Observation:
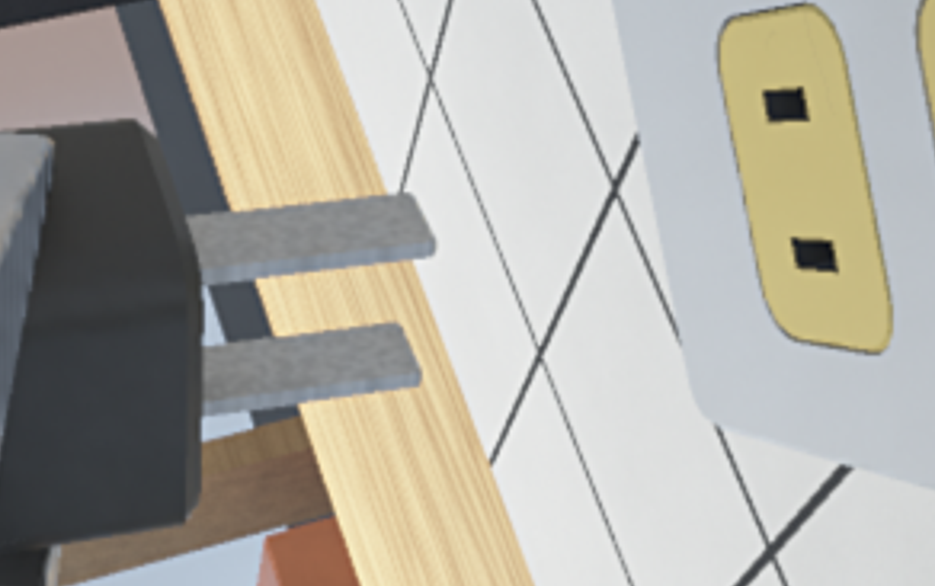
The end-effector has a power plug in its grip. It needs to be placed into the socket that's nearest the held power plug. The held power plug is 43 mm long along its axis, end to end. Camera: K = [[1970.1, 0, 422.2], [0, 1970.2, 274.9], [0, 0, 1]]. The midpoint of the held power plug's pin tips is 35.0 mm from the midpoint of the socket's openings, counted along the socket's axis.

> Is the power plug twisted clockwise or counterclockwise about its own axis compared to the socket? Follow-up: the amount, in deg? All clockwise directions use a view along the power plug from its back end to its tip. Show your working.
Across its tip, its midline runs from (411, 360) to (426, 215)
Matched to the socket, that would run from (428, 381) to (409, 197)
So it's rolled about 35° clockwise
Answer: Clockwise, 35°

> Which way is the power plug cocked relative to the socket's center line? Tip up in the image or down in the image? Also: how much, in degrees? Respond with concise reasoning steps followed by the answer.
Tip at (419, 289)
20 mm back along its center line: (160, 322)
If it were straight, that would be at (165, 353)
The difference has a component of 30.8 px up in the image
At about 13.56 px/mm, that's 30.8 / 13.56 = 2.3 mm
Its back end leans asin(2.3 / 20) = 7° that way, so its tip points down in the image
Answer: Down, 7°

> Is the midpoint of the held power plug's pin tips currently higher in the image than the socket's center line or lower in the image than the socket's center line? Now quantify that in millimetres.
Lower, 1.1 mm

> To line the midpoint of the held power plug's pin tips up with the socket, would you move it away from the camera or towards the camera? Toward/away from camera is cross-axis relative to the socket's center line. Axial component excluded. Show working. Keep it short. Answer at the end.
Tip at (419, 289), socket at (799, 180)
Gap along the axis ≈ 35.0 mm
Pushed straight in, it lands at (822, 189)
Its miss has a component of 20.3 px towards the camera
Scale that way ≈ 5.6 px/mm
Offset = 20.3 / 5.6 = 3.6 mm
Answer: Away

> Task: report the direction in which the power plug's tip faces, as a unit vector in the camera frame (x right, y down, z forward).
[0.95, -0.12, 0.28]
